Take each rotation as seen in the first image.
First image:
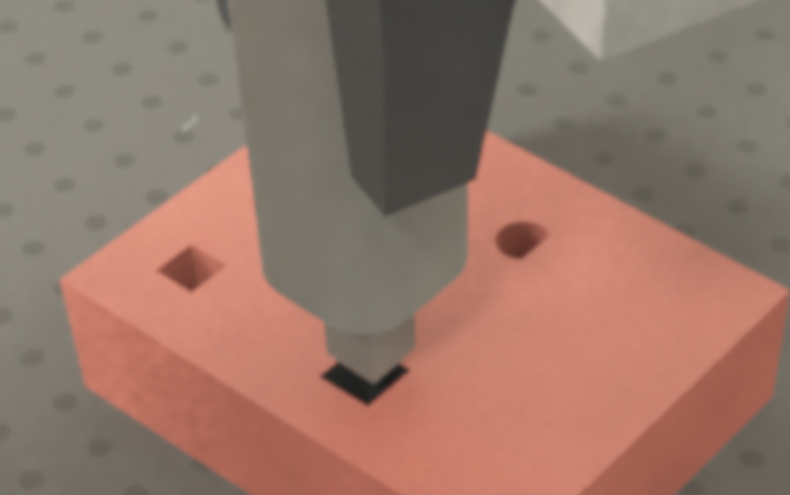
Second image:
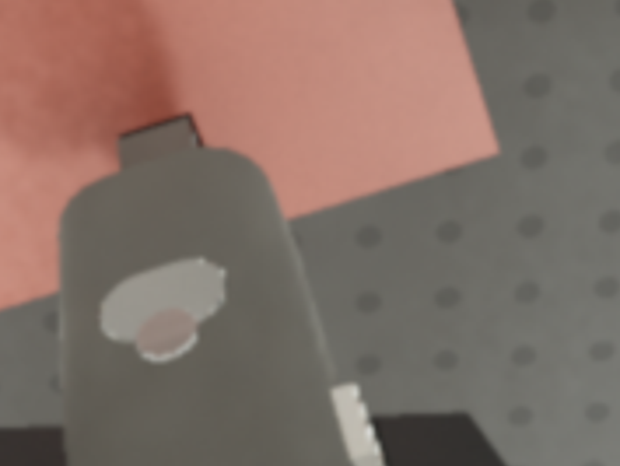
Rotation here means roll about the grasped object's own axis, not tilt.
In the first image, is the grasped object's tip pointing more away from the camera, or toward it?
Away

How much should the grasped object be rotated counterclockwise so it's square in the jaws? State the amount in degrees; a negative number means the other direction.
-19
